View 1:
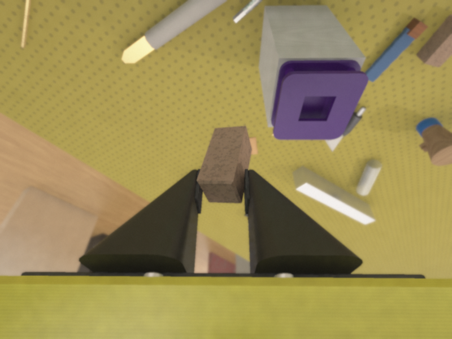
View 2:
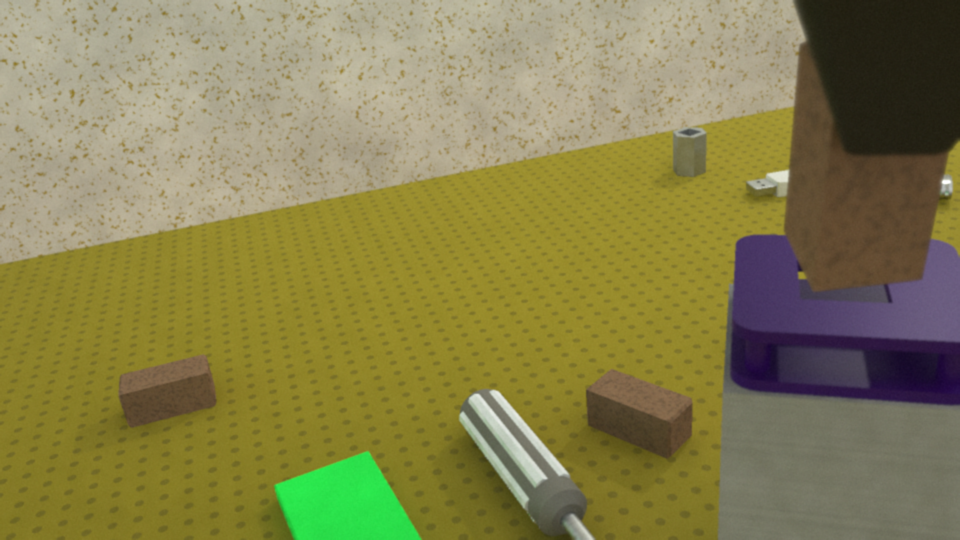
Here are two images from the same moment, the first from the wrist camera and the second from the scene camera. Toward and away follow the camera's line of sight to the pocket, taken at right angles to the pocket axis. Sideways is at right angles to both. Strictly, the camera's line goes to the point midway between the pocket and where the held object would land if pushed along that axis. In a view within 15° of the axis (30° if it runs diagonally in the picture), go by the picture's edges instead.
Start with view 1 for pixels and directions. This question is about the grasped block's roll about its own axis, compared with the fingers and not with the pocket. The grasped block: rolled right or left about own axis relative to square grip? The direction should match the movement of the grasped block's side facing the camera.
left

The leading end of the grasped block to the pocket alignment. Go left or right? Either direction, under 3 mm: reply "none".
right

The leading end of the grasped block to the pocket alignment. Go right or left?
right

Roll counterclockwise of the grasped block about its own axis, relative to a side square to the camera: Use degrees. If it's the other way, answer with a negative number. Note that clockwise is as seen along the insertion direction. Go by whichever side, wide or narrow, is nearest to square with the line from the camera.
24.6

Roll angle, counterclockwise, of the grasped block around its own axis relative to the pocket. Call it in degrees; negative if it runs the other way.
14.5

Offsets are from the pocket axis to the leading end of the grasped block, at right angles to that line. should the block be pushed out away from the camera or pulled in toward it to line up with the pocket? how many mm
pushed out away from the camera, 19.6 mm
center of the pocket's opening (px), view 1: (316, 109)
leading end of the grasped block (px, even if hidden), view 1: (234, 137)
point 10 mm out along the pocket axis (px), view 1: (320, 120)
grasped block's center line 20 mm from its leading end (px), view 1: (226, 168)
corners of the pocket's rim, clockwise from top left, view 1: (304, 96), (336, 96), (326, 121), (298, 121)
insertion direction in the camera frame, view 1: [0.01, -0.77, 0.63]
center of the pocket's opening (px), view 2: (842, 281)
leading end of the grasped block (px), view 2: (848, 258)
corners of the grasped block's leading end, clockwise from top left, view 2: (790, 238), (878, 228), (911, 281), (816, 291)
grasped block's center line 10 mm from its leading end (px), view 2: (856, 205)
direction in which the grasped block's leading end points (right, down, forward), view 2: [0.15, 0.78, 0.61]
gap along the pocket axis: 29.7 mm
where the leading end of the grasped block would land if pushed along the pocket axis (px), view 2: (832, 415)
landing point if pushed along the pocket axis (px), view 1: (233, 102)
